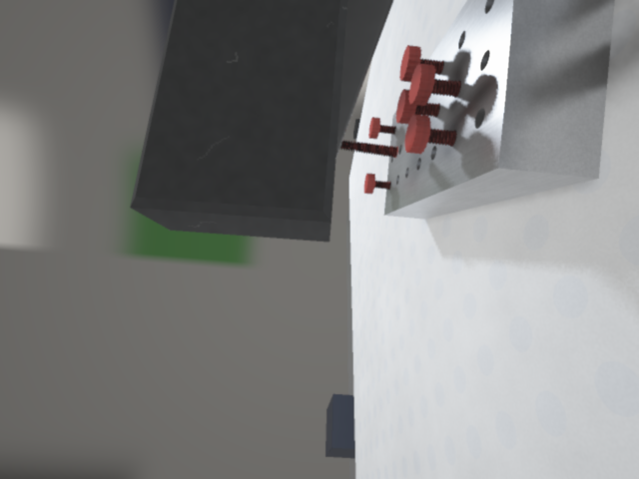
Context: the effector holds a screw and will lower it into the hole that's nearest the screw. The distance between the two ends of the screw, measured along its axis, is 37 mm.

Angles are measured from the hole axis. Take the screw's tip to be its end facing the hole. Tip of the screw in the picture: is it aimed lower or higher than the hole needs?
lower
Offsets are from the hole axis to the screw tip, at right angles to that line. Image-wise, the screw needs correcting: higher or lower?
Lower
